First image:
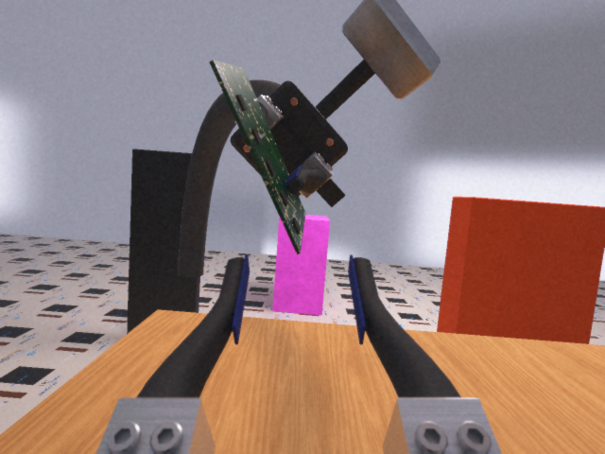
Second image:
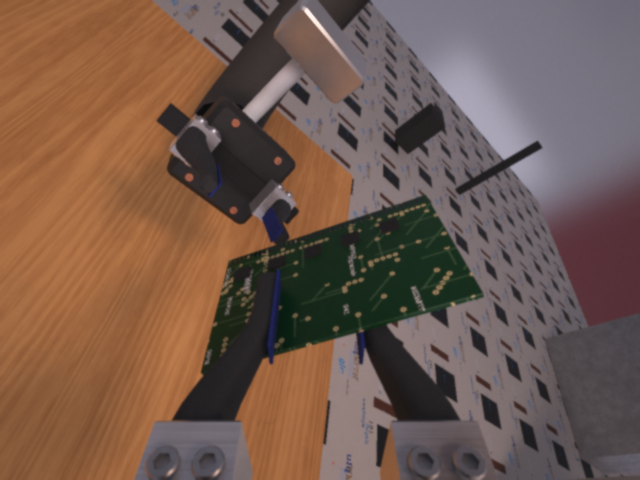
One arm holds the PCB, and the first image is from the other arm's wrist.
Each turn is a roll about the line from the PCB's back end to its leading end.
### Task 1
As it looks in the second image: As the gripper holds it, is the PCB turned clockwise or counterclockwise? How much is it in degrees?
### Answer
21 deg counterclockwise
